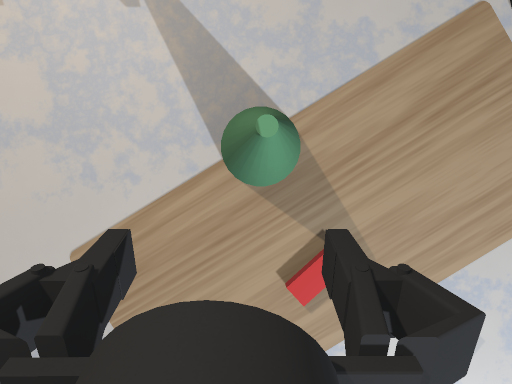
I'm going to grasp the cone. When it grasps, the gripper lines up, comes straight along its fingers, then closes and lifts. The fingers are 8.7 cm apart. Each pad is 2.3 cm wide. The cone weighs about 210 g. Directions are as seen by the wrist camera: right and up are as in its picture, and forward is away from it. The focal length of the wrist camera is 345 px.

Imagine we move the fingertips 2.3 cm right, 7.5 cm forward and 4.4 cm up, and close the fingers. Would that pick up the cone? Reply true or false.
false

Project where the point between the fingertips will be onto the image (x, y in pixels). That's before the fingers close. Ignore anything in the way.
(271, 166)

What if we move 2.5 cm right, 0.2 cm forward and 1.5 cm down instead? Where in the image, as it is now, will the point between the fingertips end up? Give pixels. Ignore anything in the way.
(282, 283)

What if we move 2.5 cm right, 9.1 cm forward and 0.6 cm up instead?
(273, 221)

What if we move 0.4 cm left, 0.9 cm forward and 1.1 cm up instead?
(222, 226)

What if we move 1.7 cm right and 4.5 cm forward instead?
(263, 238)

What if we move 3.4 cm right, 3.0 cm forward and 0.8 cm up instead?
(296, 228)

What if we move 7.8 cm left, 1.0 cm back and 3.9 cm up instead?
(45, 164)

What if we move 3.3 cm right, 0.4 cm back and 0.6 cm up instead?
(301, 239)

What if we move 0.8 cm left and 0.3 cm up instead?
(211, 245)
